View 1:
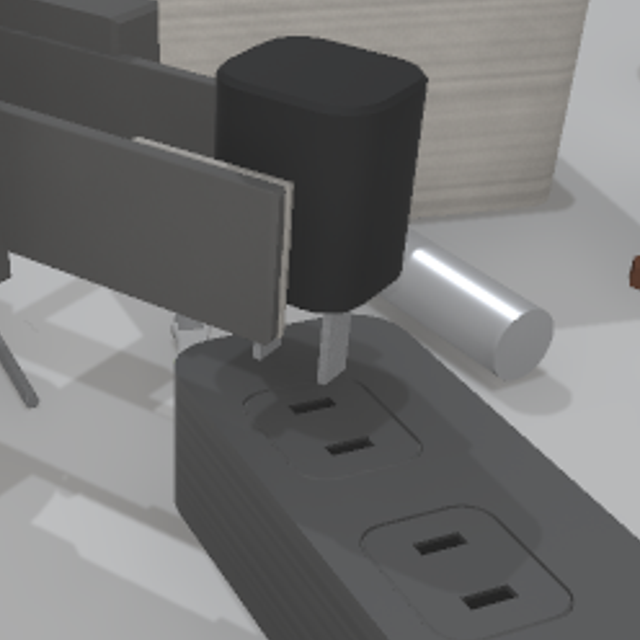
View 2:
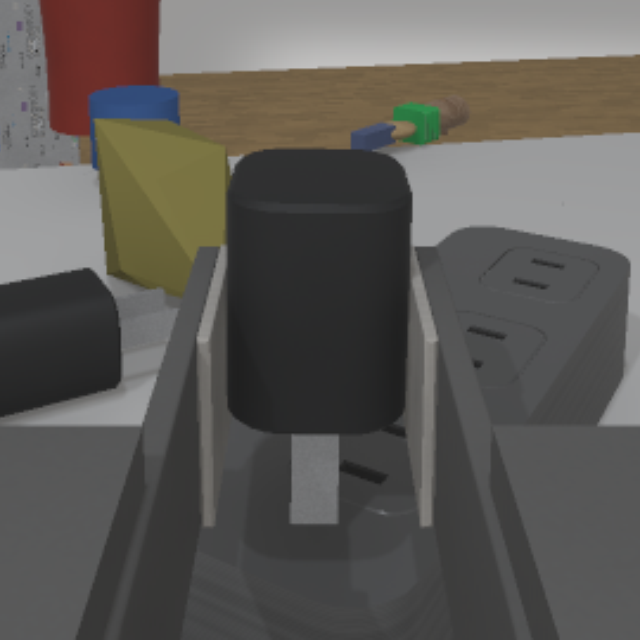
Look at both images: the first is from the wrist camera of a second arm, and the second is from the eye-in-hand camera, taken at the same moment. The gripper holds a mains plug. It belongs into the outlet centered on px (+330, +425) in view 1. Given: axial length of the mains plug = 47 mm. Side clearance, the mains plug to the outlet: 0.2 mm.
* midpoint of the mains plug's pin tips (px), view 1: [298, 365]
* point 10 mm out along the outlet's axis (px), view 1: [336, 369]
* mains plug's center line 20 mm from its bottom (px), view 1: [307, 251]
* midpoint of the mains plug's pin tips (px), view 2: [314, 494]
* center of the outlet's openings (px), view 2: [381, 450]
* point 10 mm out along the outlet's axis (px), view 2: [382, 391]
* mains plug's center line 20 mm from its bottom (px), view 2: [316, 363]
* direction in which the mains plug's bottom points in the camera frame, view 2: [-0.02, 0.98, 0.18]
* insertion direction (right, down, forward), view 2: [0.00, 0.98, 0.19]
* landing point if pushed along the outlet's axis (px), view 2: [314, 504]
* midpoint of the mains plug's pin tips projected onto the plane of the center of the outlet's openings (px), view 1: [298, 373]
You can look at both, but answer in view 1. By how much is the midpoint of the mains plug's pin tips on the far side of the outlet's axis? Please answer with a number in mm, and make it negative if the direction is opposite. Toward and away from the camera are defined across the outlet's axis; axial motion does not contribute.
15
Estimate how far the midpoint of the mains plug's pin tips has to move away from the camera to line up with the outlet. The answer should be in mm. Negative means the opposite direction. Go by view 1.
-15
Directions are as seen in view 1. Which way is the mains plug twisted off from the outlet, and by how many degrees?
Counterclockwise, 30°
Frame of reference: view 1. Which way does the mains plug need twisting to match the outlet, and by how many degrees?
Clockwise, 30°
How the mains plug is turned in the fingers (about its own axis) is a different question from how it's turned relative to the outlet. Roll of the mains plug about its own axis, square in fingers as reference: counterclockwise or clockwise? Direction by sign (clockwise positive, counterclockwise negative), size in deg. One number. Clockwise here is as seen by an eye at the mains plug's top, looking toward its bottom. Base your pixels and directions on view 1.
0
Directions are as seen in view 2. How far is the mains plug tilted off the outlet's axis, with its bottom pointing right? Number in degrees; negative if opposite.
-1
